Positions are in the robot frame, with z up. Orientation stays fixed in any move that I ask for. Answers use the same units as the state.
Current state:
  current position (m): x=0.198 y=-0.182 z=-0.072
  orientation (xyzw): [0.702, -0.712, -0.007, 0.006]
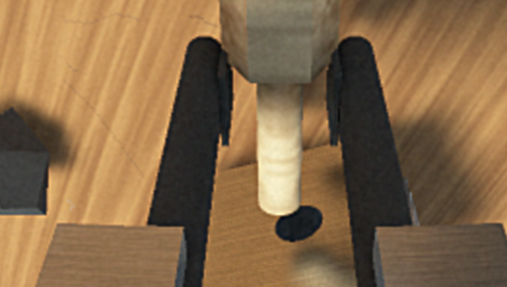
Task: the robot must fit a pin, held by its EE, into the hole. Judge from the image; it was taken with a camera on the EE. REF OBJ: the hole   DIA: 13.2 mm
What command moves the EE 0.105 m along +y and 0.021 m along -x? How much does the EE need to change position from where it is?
x=-0.021 y=0.105 z=0.000

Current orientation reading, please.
[0.702, -0.712, -0.007, 0.006]
